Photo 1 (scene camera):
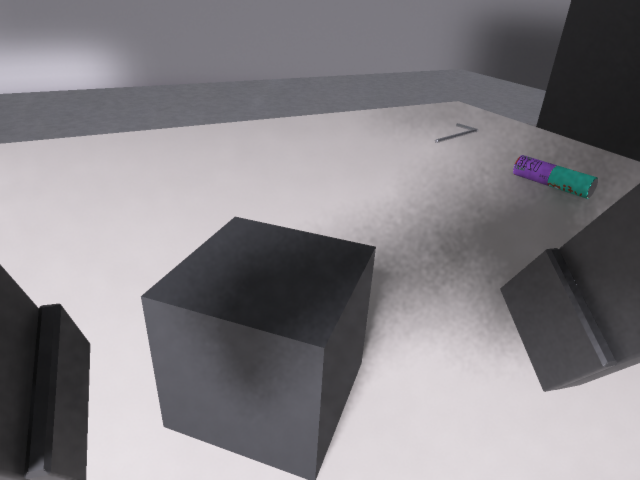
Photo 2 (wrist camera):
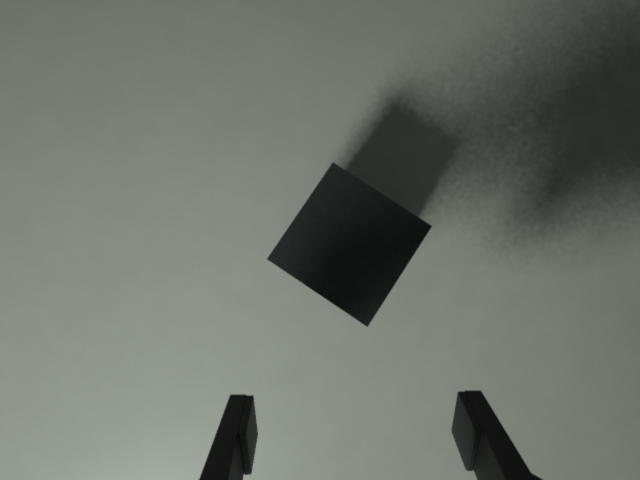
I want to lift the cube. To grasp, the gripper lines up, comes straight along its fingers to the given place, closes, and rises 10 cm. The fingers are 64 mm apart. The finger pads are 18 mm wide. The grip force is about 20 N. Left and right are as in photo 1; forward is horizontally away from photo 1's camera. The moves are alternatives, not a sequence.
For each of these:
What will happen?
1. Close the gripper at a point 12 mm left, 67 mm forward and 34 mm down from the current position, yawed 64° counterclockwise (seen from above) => A finger hits the cube on the way in.
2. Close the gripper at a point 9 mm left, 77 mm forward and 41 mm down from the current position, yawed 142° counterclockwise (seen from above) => It's held firmly, and lifts cleanly.
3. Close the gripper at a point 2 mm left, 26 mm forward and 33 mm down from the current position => It slips out as the fingers close.
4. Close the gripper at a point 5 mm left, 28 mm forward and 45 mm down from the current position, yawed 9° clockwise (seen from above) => It slips out as the fingers close.
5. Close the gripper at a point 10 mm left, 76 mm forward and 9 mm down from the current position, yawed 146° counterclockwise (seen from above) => The fingers miss it, and close on air.
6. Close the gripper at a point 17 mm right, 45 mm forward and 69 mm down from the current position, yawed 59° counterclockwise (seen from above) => A finger hits the table on the way in.
